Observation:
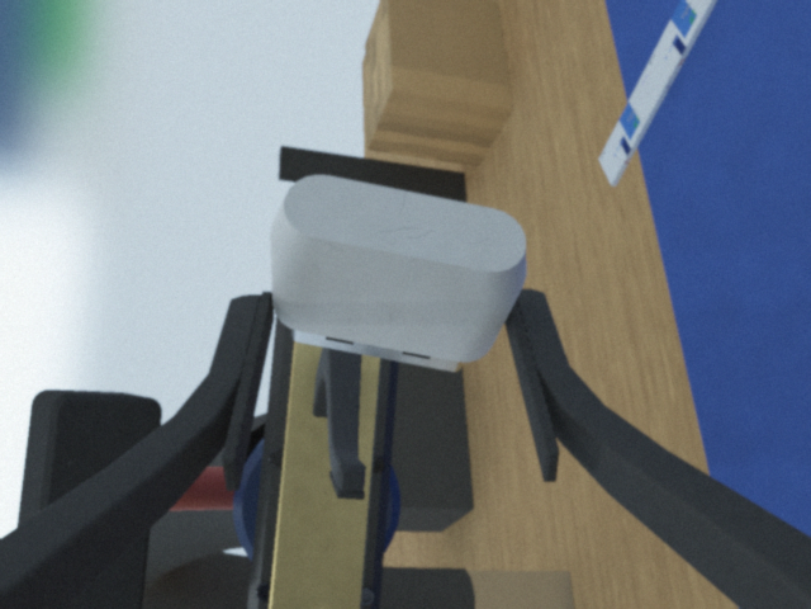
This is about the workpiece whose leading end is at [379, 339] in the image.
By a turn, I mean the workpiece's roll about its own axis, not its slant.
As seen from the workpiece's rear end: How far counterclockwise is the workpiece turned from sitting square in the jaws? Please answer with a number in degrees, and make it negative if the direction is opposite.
-10

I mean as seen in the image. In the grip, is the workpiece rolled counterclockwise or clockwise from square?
Clockwise

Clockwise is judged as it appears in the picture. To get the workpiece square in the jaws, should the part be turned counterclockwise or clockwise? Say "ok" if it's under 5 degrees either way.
Counterclockwise

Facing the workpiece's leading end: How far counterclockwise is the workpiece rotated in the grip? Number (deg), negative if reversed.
10
